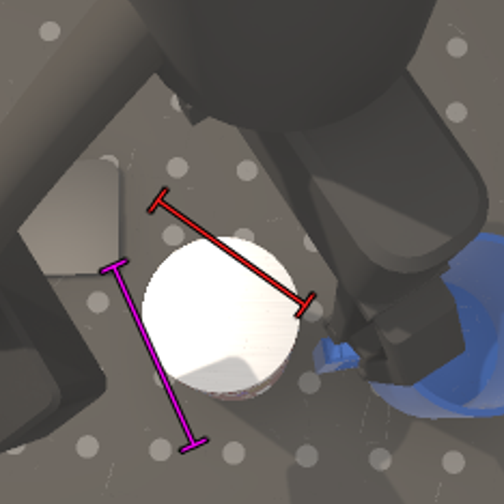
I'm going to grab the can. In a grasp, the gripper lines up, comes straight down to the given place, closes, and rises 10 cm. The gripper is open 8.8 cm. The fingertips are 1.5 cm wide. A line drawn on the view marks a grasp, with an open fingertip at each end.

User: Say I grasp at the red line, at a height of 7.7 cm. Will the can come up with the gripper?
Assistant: No.
